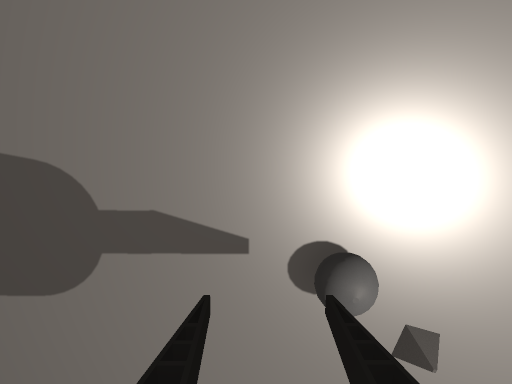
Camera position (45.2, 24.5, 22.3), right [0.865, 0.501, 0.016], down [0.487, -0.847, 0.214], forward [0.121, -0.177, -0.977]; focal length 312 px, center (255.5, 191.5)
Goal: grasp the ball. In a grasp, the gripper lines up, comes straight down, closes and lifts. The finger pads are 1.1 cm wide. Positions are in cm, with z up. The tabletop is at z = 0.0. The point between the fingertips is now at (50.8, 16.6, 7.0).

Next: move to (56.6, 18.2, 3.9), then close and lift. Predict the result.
It slips out of the fingers as they lift.
